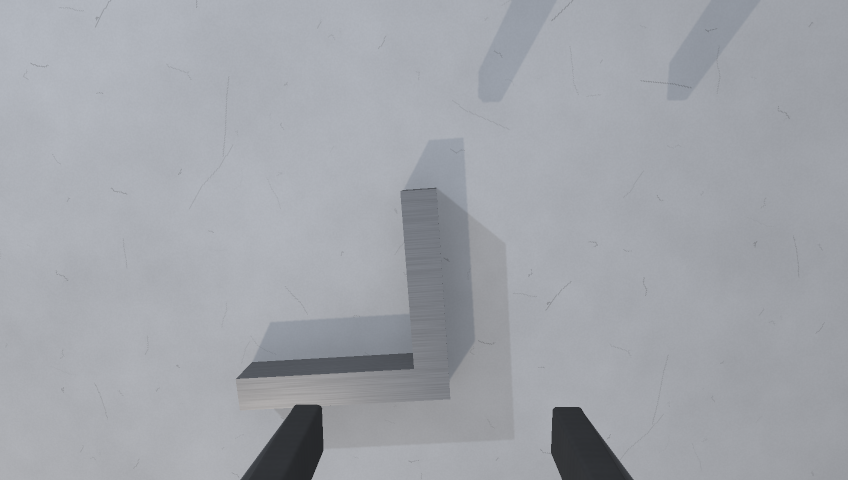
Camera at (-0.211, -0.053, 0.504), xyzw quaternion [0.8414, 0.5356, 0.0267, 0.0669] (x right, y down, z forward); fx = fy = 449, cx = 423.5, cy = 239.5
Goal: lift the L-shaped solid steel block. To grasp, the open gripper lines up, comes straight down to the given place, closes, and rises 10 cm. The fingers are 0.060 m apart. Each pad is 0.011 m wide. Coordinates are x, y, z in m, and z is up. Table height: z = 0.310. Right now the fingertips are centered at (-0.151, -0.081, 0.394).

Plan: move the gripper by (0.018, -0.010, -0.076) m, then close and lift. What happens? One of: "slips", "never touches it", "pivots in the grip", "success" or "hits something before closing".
hits something before closing

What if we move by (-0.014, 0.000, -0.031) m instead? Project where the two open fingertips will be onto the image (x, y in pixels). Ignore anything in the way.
(327, 340) and (510, 341)

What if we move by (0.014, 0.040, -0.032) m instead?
(473, 363) and (656, 364)

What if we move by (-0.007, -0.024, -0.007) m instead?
(243, 426) and (455, 428)

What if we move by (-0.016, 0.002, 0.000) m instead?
(303, 372) and (535, 374)

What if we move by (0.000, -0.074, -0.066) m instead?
(208, 407) and (348, 409)

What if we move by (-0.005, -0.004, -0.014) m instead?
(316, 392) and (520, 394)

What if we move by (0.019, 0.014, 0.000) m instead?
(400, 470) and (627, 473)
